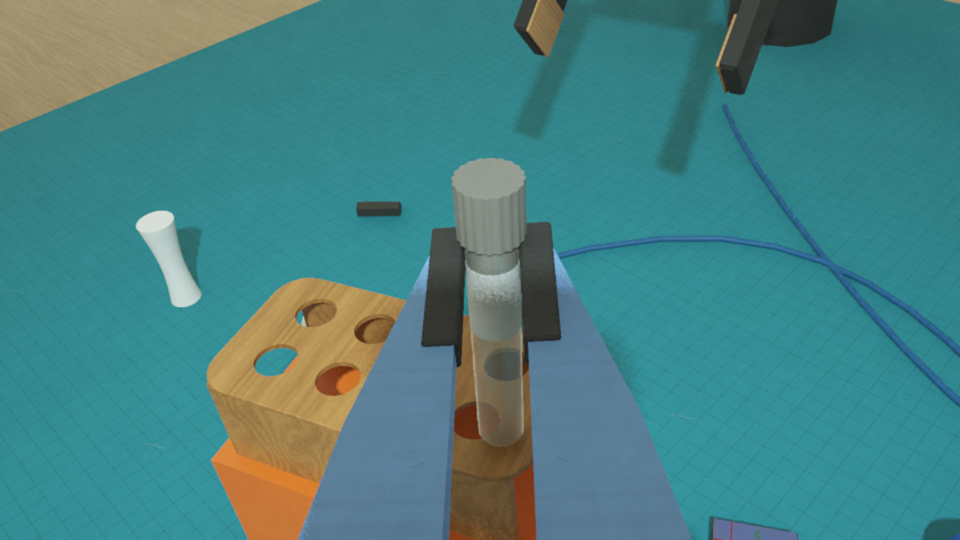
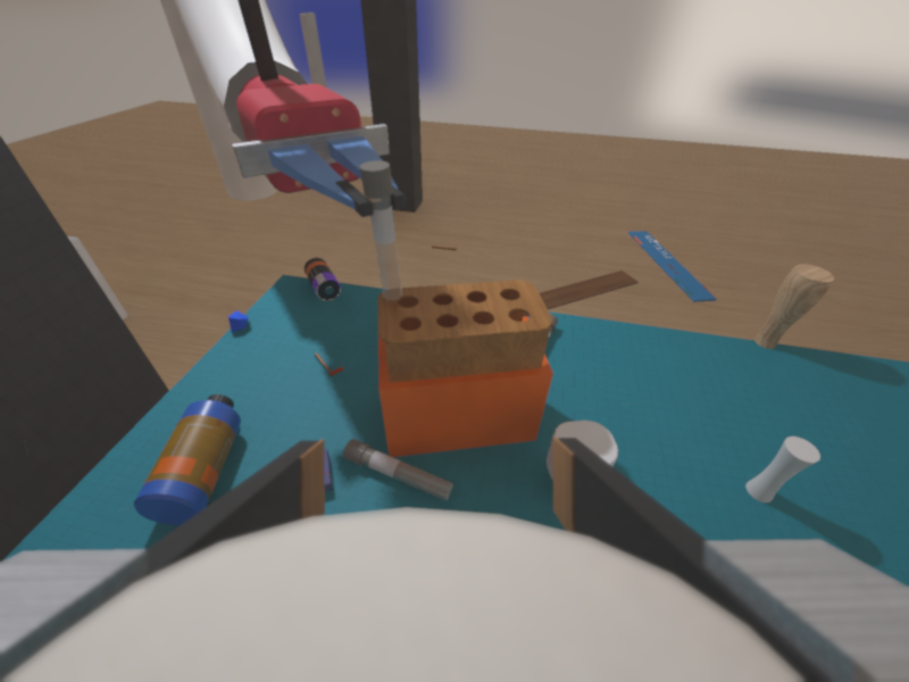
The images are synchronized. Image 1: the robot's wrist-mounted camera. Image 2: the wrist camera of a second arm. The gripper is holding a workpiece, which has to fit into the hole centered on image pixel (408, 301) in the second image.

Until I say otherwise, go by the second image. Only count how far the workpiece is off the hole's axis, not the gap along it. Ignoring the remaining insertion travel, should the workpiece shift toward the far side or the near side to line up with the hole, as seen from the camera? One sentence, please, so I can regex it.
It should shift toward the near side.

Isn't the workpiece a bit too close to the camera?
No

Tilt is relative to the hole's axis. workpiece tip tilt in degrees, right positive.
2

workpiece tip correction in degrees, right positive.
-2

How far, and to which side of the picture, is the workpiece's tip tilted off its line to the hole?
2° to the right

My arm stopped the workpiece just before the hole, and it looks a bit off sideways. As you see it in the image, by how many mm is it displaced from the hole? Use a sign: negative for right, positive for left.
+9.1 mm

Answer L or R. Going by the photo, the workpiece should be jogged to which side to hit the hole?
R

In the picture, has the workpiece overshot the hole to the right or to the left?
It has overshot to the left.
